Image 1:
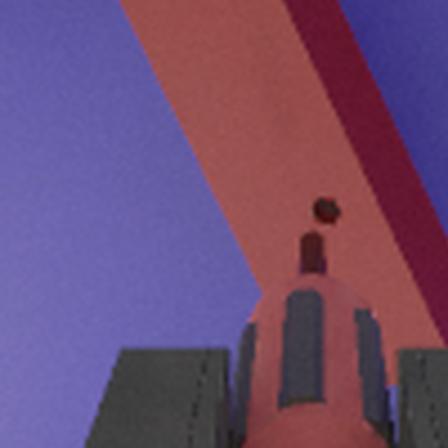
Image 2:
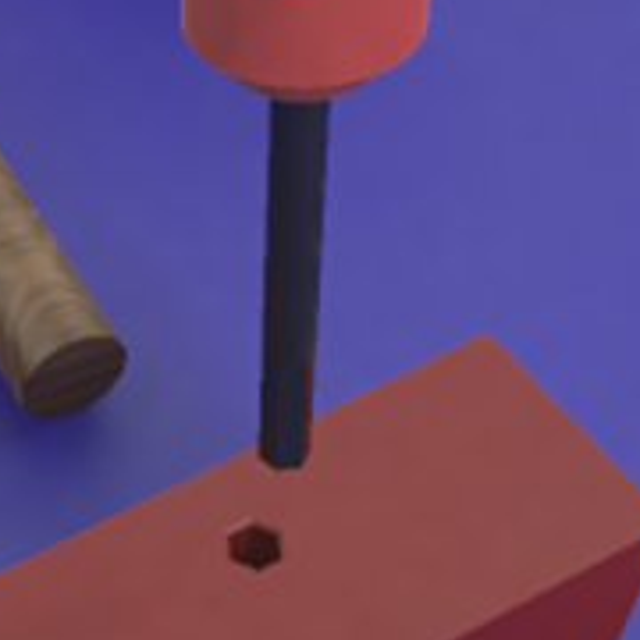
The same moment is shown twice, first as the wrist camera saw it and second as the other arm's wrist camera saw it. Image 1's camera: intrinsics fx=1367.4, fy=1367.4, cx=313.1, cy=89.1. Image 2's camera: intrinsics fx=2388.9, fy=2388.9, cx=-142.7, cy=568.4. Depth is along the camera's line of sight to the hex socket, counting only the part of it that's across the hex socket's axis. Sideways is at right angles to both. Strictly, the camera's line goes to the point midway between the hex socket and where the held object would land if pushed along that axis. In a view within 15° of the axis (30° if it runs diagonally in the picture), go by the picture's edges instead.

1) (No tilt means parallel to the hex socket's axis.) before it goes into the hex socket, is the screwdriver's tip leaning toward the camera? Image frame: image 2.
yes

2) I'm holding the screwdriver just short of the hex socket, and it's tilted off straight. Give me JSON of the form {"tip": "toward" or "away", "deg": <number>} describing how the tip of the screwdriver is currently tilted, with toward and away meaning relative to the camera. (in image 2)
{"tip": "toward", "deg": 9}

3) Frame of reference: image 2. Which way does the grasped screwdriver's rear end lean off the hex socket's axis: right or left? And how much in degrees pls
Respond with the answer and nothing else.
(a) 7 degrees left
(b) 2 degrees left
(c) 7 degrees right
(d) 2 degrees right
a

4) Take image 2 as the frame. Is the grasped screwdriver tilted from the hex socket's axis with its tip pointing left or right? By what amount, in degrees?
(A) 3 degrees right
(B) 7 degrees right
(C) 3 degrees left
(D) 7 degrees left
B

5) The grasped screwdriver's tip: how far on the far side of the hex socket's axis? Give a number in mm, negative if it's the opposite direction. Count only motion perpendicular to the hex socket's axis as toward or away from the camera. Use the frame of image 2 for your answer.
0.3

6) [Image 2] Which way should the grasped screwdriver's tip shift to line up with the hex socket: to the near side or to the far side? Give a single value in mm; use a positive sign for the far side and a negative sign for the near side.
-0.3
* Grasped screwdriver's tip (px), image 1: [313, 242]
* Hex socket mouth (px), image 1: [325, 211]
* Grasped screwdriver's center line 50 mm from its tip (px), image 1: [312, 387]
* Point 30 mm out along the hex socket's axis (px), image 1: [283, 291]
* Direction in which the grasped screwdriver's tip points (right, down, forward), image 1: [0.00, -0.18, 0.98]
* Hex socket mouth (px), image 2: [255, 544]
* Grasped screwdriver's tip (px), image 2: [284, 456]
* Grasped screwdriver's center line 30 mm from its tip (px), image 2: [299, 102]
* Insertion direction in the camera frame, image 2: [0.01, 0.58, 0.82]
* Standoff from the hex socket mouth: 10.5 mm
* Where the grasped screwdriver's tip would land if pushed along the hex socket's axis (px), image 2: [265, 542]
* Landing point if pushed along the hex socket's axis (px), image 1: [326, 217]

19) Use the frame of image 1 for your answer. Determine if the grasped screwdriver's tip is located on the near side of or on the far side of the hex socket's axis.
Far side

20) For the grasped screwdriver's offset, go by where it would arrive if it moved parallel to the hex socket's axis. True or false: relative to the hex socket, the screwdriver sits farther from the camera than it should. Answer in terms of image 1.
True
